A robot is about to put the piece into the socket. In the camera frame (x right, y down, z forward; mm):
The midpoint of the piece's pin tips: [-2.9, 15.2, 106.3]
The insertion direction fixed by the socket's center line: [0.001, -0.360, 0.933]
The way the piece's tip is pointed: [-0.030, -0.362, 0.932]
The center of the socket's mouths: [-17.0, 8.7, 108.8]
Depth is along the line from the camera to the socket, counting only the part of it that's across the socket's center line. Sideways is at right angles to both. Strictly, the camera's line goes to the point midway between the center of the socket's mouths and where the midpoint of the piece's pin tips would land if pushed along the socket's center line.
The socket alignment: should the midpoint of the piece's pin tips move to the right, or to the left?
left
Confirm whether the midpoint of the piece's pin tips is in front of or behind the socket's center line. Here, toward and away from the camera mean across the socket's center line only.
behind
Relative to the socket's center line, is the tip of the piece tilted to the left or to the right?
left
